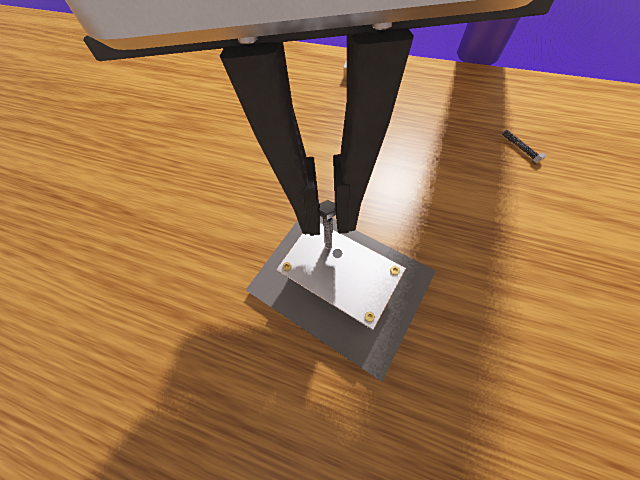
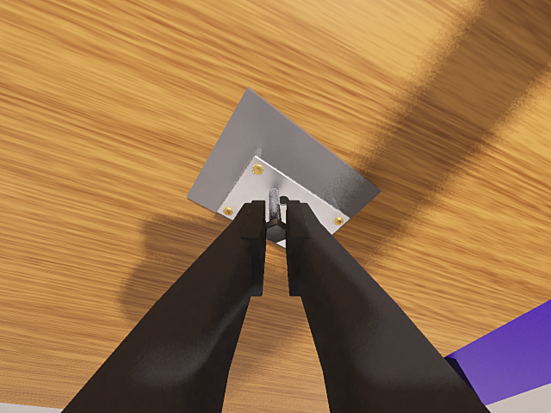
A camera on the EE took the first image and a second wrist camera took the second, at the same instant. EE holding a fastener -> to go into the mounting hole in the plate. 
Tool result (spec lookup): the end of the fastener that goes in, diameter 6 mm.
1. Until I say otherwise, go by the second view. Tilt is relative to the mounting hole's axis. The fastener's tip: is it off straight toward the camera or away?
Away, by 5°.

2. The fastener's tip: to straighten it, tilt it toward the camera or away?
Toward, by 5°.

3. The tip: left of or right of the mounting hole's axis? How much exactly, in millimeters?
5.5 mm left

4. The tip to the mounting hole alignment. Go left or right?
right

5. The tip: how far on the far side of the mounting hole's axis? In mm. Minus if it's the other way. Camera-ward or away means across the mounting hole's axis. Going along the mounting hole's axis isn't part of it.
-6.1

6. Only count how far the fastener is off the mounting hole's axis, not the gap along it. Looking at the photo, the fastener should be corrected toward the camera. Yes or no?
No

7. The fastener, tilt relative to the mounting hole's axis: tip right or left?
left

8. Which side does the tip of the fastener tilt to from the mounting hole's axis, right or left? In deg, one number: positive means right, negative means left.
-2
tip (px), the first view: [328, 245]
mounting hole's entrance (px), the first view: [337, 253]
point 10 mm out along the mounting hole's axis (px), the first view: [337, 247]
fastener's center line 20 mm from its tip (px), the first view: [328, 230]
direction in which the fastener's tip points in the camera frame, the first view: [0.05, 0.49, 0.87]
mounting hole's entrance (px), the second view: [283, 200]
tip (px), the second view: [274, 192]
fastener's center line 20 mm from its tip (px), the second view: [274, 208]
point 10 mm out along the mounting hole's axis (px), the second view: [283, 209]
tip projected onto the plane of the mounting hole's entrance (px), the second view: [274, 192]
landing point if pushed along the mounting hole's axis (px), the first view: [328, 246]

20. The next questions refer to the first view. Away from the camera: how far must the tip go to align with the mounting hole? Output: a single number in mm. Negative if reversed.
-5.8

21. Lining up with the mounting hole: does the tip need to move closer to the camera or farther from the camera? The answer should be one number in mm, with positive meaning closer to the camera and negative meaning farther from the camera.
5.8

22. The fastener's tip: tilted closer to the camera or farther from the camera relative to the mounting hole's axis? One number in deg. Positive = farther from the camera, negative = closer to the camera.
-5
